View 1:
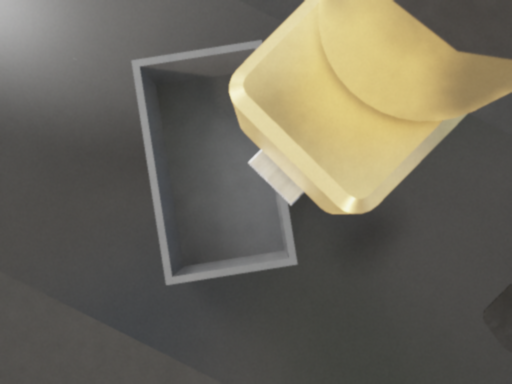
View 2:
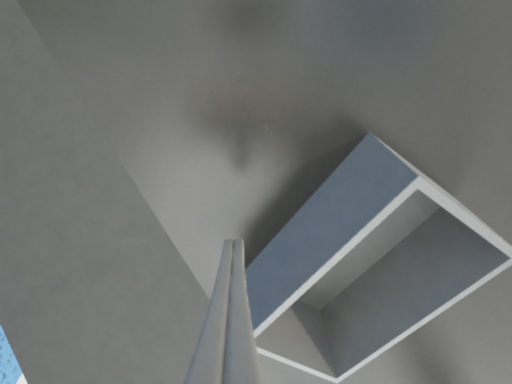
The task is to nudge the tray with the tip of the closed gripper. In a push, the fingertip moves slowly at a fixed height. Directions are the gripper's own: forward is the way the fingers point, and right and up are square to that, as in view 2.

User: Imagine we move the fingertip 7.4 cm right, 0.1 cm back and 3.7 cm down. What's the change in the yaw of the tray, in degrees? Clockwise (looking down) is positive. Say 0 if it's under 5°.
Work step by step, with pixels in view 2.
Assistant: The push goes from (234, 245) to (377, 294).
In view 2, it goes mostly right.
The center of mass is at (349, 260). Projected to the push's height, it's at (362, 292).
The push's line passes through the center of mass.
Pushing right, through the center of mass, slides it with almost no turn.
Answer: 0

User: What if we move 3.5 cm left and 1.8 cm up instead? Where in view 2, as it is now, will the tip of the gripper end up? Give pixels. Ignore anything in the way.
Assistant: (150, 217)

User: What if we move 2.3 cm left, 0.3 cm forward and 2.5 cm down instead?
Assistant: (192, 280)

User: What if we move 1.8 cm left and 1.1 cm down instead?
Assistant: (198, 264)

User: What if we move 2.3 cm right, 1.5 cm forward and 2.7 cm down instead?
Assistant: (278, 262)
